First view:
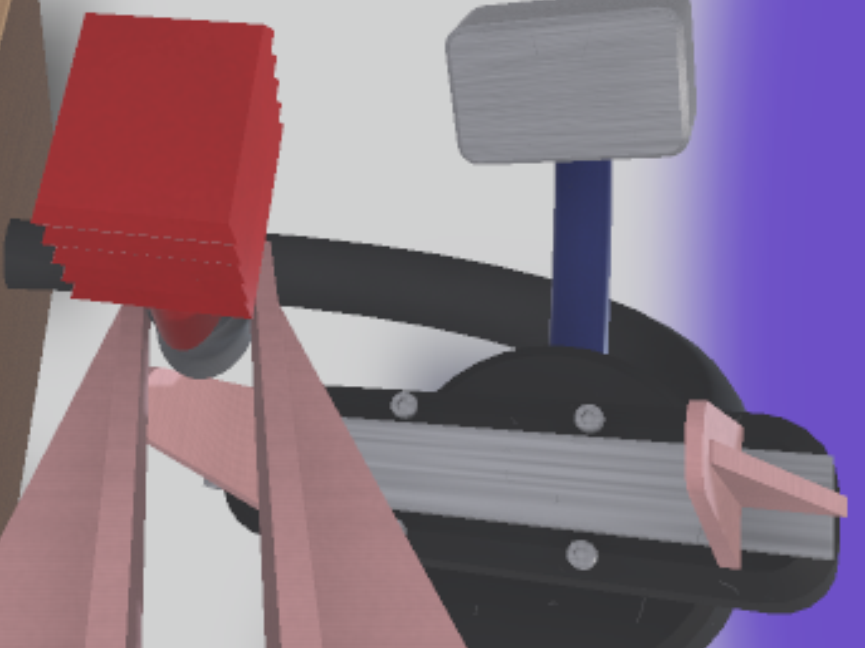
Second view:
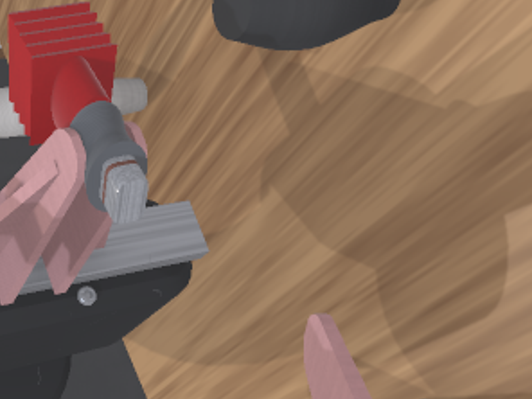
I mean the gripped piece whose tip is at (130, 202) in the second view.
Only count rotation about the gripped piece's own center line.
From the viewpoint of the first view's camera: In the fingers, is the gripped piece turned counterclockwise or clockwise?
clockwise

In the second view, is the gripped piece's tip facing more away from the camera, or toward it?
toward
